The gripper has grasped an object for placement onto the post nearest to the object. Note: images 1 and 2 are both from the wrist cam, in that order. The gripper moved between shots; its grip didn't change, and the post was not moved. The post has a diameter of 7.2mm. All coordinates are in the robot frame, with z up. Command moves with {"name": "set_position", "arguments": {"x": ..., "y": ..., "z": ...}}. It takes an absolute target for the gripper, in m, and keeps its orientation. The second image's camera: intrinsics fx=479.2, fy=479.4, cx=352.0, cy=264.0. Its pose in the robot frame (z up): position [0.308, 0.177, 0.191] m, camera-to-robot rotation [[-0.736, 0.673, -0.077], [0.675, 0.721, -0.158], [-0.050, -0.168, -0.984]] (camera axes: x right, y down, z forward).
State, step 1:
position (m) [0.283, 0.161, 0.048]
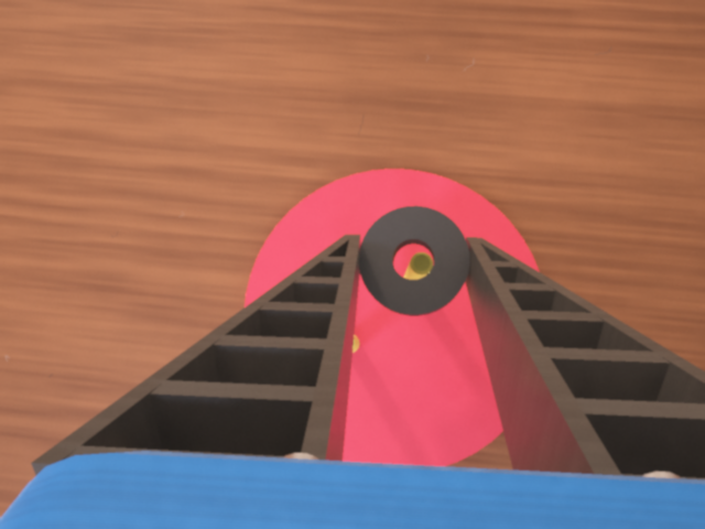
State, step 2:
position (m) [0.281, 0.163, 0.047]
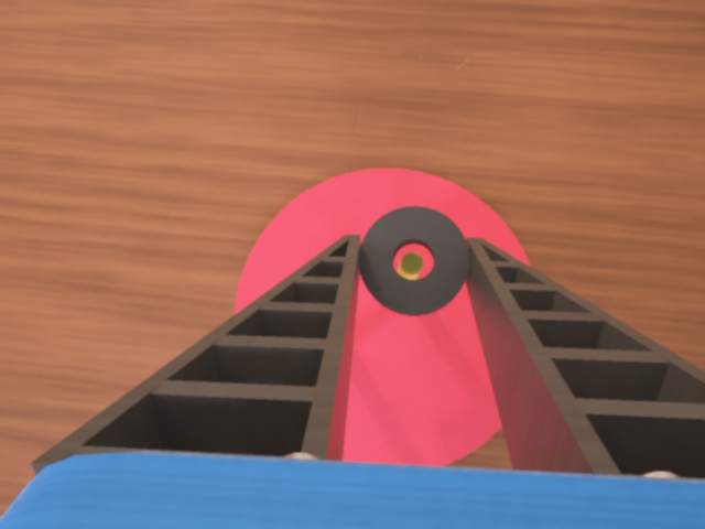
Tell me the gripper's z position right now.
0.047 m
